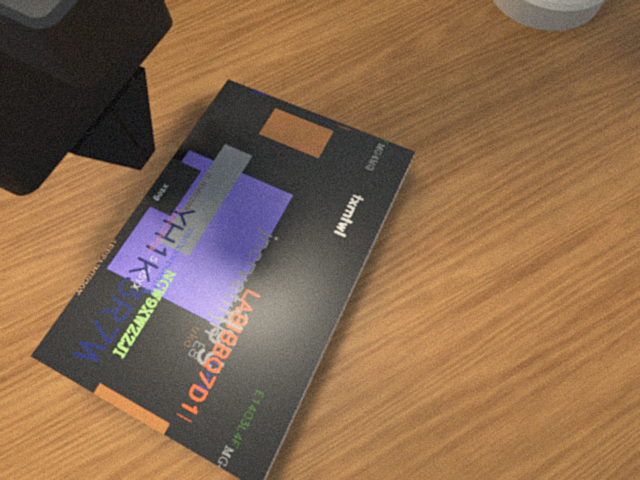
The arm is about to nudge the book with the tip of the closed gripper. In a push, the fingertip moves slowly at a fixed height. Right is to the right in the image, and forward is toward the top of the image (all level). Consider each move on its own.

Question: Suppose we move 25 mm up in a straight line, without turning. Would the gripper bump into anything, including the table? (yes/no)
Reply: no

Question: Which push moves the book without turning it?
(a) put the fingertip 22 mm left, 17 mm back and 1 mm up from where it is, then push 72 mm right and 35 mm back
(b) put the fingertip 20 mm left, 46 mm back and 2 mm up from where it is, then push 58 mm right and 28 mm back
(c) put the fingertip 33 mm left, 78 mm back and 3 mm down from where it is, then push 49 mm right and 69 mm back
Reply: (a)

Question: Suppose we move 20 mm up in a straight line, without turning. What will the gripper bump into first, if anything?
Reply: Nothing

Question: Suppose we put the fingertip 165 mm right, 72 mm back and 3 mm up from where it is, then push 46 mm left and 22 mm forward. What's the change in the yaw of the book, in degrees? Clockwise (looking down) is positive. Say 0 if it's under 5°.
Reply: -8

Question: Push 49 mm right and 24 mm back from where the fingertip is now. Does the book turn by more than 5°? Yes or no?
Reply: Yes

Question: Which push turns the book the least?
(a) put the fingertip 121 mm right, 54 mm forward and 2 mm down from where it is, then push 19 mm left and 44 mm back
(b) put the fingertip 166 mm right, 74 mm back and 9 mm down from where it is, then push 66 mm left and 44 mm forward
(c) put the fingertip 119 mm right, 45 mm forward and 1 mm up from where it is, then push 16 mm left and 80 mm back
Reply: (a)
